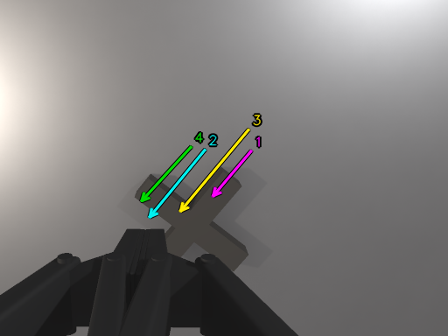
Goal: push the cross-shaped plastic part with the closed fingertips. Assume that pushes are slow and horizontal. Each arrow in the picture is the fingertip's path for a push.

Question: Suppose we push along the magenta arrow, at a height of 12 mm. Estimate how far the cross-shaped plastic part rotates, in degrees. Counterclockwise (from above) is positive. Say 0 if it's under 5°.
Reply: 0
